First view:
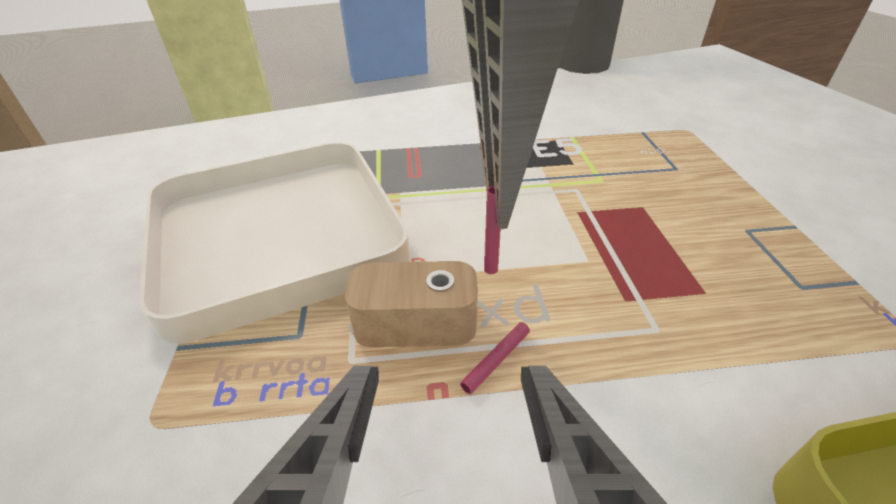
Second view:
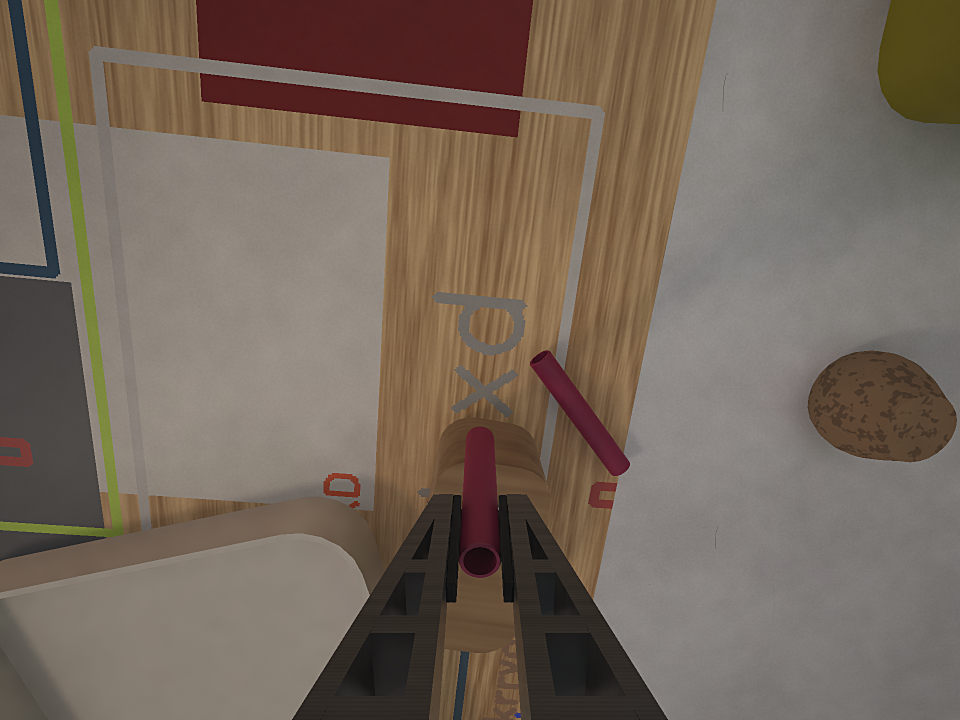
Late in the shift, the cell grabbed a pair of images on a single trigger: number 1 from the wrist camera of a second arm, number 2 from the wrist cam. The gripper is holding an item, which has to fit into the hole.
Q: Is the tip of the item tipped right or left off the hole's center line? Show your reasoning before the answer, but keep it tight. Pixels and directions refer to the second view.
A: Tip at (479, 439)
50 mm back along its center line: (479, 546)
If it were straight, that would be at (487, 546)
The difference has a component of 7.3 px left
At about 4.79 px/mm, that's 7.3 / 4.79 = 1.5 mm
Its tail end leans asin(1.5 / 50) = 2° that way, so its tip points right
Answer: Right
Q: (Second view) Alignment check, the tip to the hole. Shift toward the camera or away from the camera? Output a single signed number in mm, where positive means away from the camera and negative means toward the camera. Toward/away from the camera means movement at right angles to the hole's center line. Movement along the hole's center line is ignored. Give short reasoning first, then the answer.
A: The second view: tip at (479, 439), hole at (484, 525)
The first view: tip at (491, 269), hole at (440, 279)
Let g be the gap along the axis, d the offset away from the second view's camera, and s the offset to the right in the second view
s ≈ 0.4 mm
In the second view it looks -24.8 mm out along the axis: 0.58 g + 0.81 d = -24.8
In the first view it looks 4.9 mm out along the axis: 0.71 g - 0.16 d - 0.69 s = 4.9
Solving: g = 0.3 mm, d = -30.9 mm
Answer: 30.9
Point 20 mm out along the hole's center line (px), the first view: (439, 253)
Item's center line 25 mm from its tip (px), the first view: (492, 235)
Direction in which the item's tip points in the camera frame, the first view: [0.02, 0.78, 0.63]
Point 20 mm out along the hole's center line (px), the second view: (487, 568)
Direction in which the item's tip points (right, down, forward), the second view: [0.00, -0.30, 0.95]
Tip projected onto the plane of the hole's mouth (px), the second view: (479, 438)
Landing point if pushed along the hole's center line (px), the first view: (491, 269)
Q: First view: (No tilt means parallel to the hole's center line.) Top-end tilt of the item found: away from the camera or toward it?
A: The top end is tilted 2° away from the camera.
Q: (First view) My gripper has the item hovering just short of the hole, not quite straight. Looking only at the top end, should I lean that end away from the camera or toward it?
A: Toward the camera.
